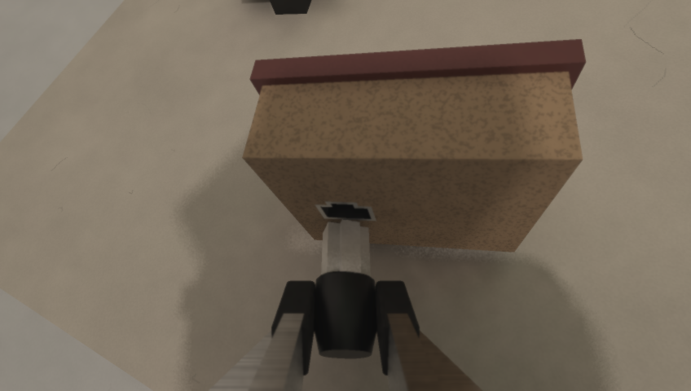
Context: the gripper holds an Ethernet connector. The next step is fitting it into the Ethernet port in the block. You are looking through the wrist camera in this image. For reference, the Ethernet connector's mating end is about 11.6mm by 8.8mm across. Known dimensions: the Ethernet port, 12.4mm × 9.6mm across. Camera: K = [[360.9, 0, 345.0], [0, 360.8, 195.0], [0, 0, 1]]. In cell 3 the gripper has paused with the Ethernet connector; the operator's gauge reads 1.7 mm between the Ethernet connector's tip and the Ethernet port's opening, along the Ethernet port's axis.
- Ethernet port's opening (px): [346, 212]
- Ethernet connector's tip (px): [345, 229]
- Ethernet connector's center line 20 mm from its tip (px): [345, 299]
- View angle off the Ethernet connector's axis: 61 degrees
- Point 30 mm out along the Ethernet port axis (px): [329, 333]
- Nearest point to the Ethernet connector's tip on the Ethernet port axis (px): [345, 218]
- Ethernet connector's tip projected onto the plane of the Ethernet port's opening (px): [346, 224]
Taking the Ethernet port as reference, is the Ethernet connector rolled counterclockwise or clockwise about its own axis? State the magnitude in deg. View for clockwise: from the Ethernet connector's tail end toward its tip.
27 degrees clockwise
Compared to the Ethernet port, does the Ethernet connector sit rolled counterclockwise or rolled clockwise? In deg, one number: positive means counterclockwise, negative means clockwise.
-27
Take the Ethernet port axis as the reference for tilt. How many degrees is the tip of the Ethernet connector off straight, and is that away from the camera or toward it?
11°, away from the camera
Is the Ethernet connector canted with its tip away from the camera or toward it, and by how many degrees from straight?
Tip away from the camera, 11°
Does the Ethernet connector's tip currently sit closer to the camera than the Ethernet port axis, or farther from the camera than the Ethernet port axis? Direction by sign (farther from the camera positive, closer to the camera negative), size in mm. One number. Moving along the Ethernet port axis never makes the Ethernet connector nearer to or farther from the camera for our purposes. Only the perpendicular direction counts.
8.7
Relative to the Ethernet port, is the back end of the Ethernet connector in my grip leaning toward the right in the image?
Yes
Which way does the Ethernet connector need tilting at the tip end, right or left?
Right
